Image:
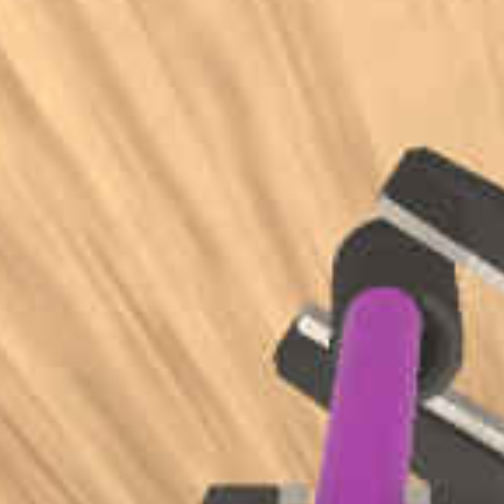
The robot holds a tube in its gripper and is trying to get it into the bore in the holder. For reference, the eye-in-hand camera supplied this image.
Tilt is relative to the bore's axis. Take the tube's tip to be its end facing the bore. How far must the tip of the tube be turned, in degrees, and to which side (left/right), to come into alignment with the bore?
4 degrees, left
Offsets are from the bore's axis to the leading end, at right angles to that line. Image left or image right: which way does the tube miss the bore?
Image left
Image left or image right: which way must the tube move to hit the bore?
Image right
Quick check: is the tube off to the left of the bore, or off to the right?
It's off to the left.
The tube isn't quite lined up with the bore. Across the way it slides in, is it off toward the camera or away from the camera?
toward
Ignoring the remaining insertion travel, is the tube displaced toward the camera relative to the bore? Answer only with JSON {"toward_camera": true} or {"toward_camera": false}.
{"toward_camera": true}
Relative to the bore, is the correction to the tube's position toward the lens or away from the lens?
Away from the lens
